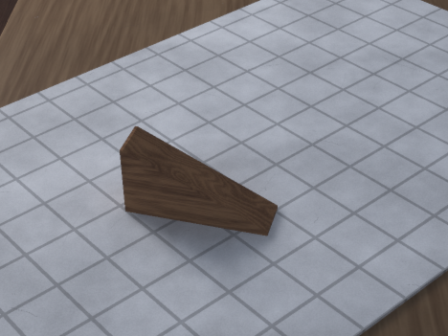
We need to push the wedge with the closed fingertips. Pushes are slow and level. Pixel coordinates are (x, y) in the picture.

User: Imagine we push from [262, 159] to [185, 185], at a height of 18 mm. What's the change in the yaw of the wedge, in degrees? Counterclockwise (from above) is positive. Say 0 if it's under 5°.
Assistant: -27
